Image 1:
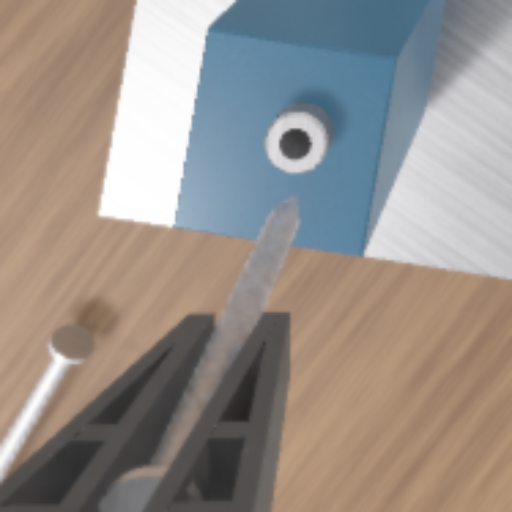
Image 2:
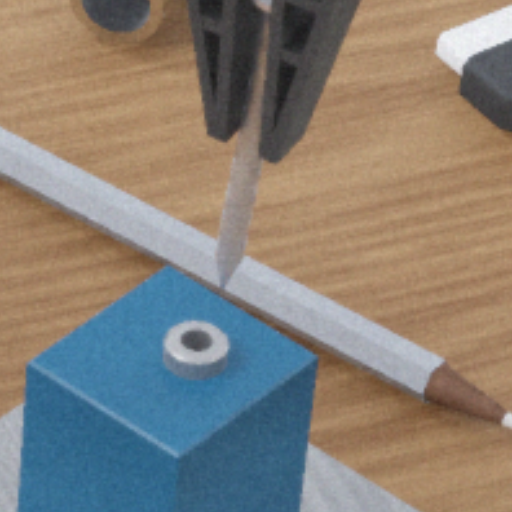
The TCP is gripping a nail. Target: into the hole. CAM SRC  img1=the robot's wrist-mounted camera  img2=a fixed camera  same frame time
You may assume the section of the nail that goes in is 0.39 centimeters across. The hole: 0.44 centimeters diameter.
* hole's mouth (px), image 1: [295, 144]
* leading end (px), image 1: [294, 196]
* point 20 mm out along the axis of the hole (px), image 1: [242, 224]
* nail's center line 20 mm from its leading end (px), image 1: [250, 293]
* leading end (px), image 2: [222, 286]
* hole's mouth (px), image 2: [196, 340]
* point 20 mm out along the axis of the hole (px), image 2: [208, 224]
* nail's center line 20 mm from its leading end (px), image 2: [245, 172]
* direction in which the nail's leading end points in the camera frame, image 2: [-0.12, 0.65, 0.75]
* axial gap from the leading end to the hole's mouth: 12 mm
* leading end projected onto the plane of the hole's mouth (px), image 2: [215, 354]
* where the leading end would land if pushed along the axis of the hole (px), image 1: [321, 151]
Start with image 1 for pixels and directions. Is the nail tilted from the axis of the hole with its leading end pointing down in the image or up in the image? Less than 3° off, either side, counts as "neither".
neither
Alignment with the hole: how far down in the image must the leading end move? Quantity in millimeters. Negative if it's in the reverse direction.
-1
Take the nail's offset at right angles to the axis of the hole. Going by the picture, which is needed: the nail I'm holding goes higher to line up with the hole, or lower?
higher
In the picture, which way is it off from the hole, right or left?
right
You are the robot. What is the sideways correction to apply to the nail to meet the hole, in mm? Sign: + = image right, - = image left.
-4 mm
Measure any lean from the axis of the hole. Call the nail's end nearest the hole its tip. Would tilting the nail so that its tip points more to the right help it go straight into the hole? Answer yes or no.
yes
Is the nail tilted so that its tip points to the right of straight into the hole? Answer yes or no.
no
